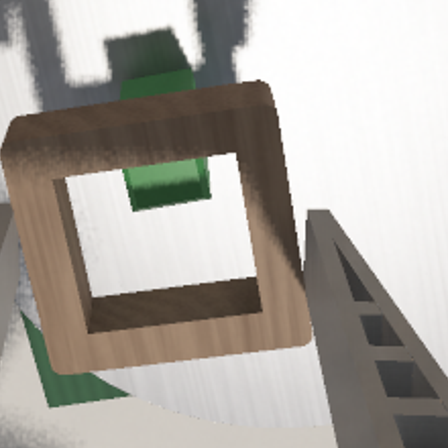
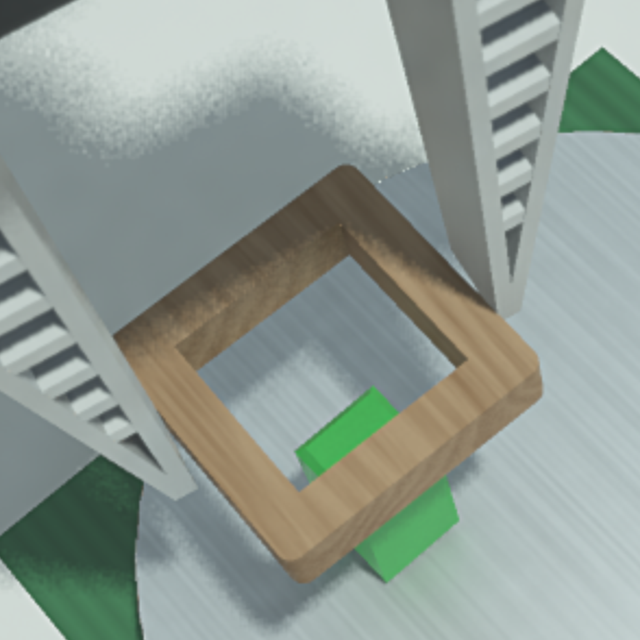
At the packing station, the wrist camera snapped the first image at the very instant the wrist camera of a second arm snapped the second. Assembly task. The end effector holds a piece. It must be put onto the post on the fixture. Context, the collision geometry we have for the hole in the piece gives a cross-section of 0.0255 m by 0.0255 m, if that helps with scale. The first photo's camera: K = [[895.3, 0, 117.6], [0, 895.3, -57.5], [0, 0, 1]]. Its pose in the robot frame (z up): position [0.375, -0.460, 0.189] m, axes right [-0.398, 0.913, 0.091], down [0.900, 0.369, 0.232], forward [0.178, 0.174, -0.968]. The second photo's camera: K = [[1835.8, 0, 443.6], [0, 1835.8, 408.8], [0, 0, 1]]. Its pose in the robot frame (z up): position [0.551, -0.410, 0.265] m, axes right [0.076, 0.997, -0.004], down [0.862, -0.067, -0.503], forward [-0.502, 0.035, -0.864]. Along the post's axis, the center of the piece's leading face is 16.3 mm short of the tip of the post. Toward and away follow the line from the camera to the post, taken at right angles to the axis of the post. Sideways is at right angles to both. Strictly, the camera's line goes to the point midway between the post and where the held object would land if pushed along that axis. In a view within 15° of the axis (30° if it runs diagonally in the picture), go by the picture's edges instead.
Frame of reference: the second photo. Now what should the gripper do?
Roll the piece 2° anticlockwise, as seen from its back end. Then push it straight on.

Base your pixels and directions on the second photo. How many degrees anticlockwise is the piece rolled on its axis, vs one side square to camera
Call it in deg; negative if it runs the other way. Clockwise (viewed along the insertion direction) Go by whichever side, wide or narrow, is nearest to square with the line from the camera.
18

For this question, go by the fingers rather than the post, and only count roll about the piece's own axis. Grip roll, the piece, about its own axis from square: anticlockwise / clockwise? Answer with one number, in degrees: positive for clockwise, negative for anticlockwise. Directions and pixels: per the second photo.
-10
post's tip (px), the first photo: (163,173)
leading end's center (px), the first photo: (159,213)
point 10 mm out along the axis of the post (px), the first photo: (163,206)
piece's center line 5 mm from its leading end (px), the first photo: (159,233)
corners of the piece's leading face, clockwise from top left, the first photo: (6,116), (269,76), (305,307), (60,337)
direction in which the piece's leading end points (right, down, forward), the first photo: [0.05, -0.26, 0.96]
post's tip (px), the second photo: (365,448)
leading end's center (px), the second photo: (331,382)
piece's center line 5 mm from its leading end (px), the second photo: (324,364)
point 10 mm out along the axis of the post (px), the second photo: (352,417)
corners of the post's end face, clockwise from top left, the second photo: (304,447), (370,393), (425,450), (359,506)
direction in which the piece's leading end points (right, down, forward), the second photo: [0.12, 0.41, 0.90]
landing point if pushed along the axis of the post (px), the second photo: (352,435)
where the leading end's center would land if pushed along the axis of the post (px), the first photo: (160,159)
